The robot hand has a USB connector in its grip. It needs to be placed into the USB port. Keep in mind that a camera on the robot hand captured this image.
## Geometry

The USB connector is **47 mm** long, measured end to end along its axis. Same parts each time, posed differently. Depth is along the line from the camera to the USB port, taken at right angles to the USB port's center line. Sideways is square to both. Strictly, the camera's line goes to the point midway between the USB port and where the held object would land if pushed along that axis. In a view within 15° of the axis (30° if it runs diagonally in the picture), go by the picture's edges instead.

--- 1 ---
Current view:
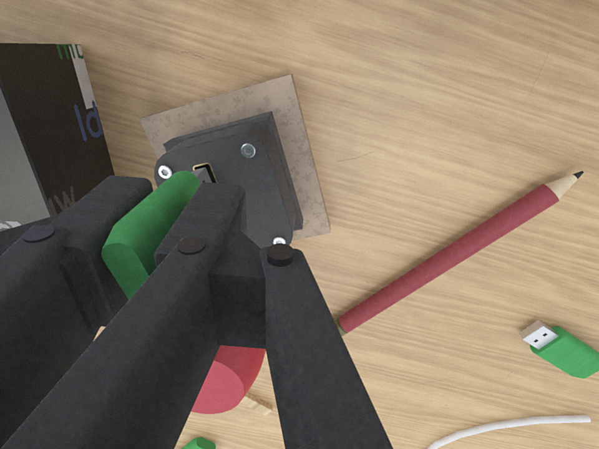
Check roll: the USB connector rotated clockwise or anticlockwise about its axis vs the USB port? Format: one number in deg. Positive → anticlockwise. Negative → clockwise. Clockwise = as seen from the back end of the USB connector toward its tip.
0

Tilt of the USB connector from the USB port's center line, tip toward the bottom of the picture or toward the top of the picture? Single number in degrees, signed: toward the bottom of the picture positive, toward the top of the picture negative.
0

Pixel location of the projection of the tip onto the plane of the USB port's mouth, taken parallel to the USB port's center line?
(208, 183)

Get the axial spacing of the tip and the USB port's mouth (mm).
2.5 mm

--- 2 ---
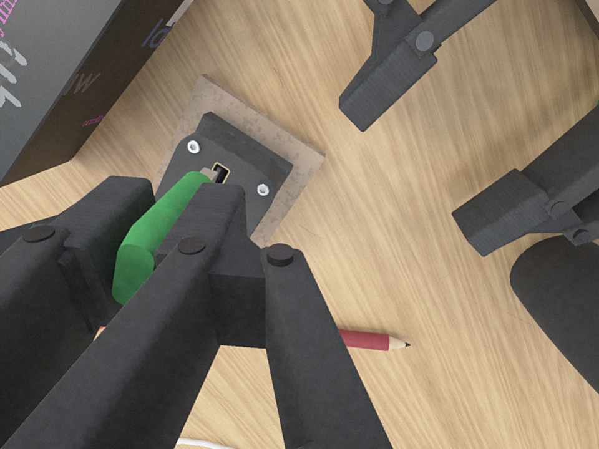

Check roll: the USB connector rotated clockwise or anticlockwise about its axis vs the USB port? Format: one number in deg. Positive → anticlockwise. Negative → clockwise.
11

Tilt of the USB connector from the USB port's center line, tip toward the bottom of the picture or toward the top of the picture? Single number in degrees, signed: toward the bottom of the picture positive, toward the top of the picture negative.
-2

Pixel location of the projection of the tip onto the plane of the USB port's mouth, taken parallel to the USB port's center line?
(221, 171)

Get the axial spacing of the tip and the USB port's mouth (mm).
15.7 mm

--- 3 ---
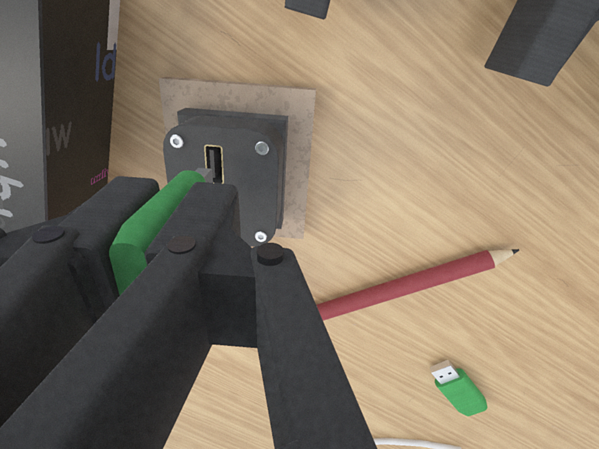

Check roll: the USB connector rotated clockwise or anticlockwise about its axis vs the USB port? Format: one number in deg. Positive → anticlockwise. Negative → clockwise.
0

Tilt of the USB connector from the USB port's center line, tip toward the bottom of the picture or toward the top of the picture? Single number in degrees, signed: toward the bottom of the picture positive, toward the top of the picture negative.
0

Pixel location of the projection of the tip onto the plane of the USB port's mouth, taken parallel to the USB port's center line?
(215, 175)

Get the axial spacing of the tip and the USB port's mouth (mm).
10.1 mm

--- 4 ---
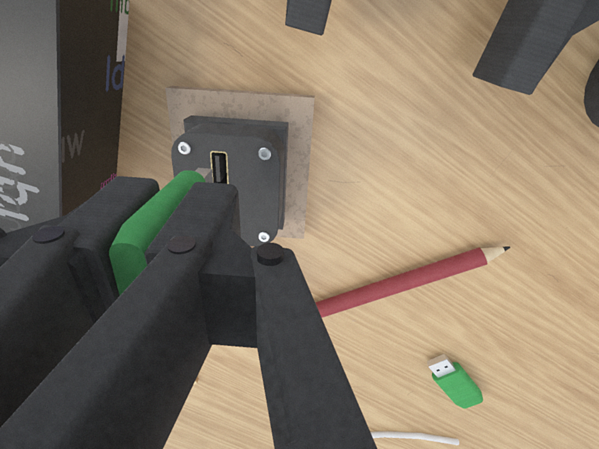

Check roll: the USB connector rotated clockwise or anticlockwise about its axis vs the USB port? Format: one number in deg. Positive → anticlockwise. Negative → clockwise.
0

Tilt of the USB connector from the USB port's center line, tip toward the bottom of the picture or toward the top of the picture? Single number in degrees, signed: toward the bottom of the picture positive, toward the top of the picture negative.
0

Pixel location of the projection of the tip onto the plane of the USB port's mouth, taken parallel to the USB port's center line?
(219, 170)

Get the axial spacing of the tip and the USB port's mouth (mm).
15.9 mm

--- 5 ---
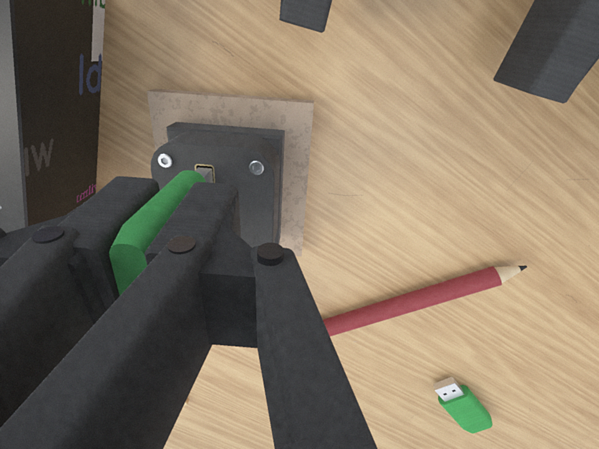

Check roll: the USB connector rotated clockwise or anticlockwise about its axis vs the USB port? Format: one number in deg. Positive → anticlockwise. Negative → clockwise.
0

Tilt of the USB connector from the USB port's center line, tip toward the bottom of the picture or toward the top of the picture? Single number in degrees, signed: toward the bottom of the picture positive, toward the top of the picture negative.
0

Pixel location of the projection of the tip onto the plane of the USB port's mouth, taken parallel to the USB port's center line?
(206, 185)

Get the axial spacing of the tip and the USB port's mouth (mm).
0.2 mm

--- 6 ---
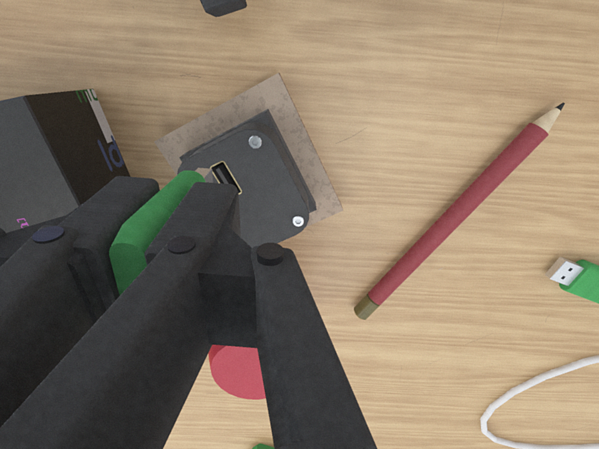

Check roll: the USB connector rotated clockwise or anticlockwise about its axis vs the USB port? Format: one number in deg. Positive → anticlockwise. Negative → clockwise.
-30

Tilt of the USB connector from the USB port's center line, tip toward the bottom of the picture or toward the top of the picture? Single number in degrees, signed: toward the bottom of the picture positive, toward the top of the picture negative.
-3

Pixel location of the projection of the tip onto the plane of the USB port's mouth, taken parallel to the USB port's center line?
(216, 172)

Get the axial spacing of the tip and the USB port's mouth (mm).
15.2 mm

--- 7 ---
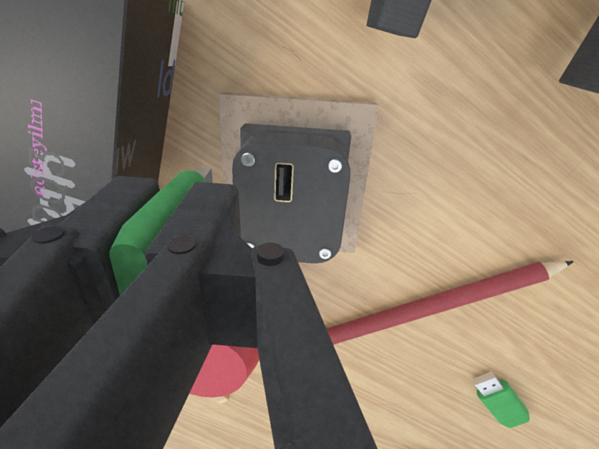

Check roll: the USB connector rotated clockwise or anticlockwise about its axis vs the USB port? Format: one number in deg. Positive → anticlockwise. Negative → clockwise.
0

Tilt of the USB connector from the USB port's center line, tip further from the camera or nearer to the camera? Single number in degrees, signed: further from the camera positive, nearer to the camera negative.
-1

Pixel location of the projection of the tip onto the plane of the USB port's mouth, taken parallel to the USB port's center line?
(212, 178)

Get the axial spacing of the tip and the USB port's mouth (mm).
6.8 mm

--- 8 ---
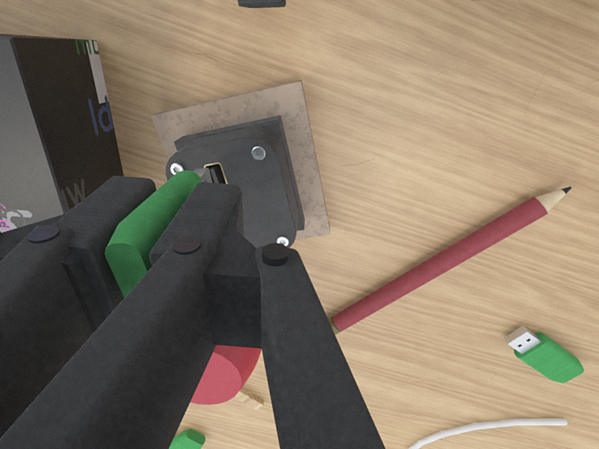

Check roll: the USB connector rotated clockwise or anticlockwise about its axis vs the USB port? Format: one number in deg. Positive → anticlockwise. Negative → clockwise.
-6

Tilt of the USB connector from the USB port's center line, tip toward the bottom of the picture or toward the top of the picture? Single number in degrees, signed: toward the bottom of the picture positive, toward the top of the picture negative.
0

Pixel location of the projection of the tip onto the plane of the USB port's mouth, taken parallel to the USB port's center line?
(212, 178)

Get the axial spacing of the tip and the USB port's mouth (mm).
6.8 mm
